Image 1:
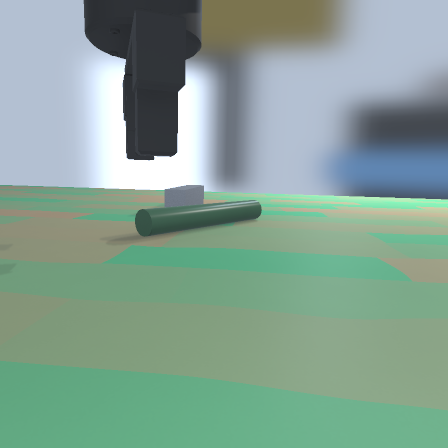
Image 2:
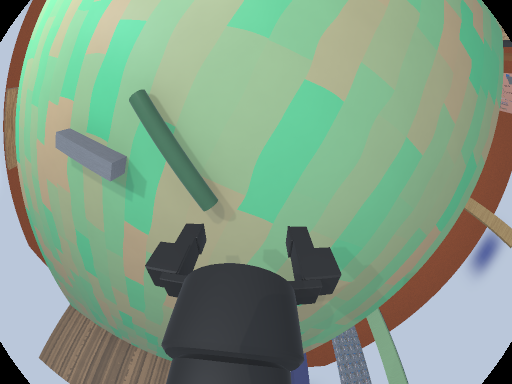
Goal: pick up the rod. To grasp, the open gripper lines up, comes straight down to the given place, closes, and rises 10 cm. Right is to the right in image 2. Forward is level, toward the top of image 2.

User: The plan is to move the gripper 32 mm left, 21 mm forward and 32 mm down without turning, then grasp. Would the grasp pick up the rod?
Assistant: No

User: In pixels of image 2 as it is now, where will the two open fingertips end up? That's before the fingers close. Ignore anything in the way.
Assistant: (180, 193) and (248, 194)

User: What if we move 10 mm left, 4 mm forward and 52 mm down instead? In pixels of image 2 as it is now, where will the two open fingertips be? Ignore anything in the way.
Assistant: (208, 199) and (271, 201)

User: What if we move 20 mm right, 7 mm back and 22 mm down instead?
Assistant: (232, 224) and (303, 225)

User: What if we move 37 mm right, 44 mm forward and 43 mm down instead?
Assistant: (251, 165) and (322, 167)

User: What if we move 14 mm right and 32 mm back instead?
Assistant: (224, 260) and (297, 261)
